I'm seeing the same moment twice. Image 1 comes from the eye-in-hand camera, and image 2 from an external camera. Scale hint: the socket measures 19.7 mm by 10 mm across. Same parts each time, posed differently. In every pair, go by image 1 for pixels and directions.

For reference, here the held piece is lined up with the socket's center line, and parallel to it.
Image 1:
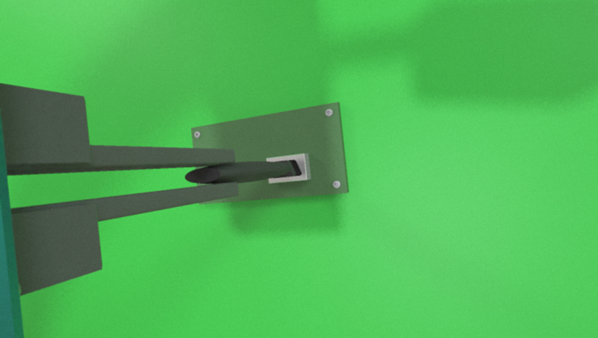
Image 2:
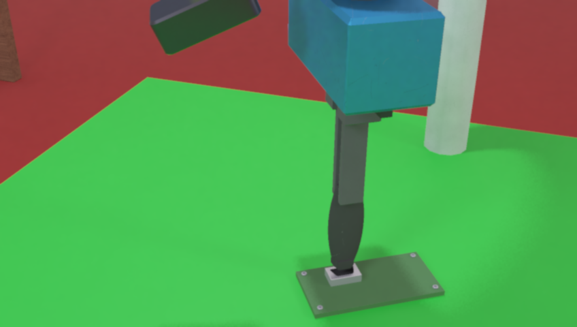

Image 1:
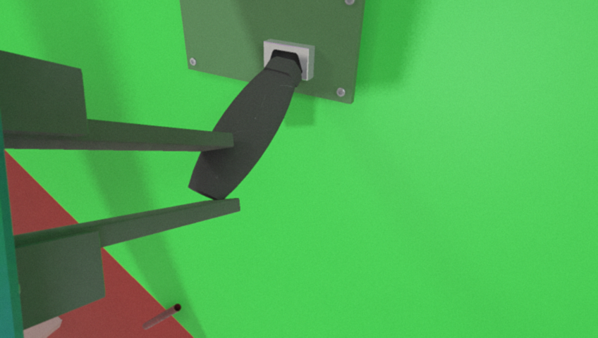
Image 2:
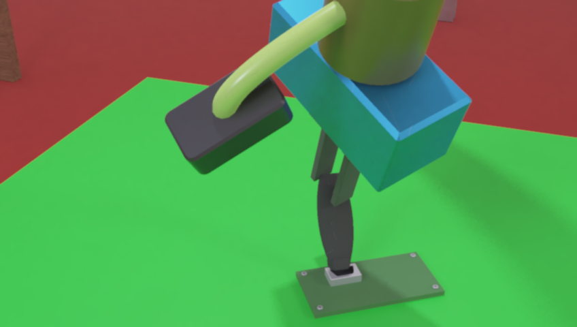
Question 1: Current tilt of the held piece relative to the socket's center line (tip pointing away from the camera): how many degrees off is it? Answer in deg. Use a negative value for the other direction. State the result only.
-18
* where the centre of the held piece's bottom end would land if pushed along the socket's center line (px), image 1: (288, 62)
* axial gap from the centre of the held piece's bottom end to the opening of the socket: 2.0 mm

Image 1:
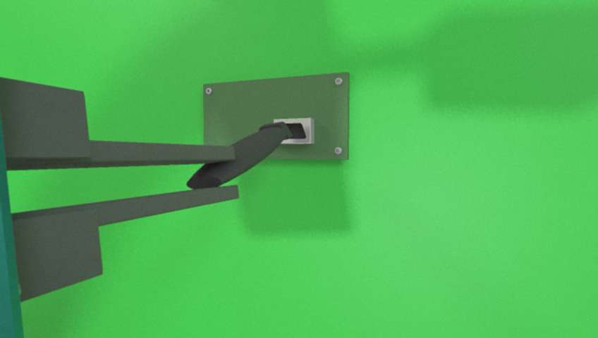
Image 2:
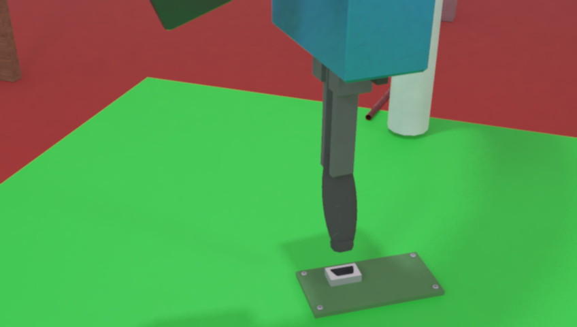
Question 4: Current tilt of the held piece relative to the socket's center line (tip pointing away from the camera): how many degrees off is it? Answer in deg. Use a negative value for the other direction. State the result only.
4
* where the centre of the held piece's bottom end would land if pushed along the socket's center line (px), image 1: (291, 131)
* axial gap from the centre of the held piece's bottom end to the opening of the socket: 20.1 mm
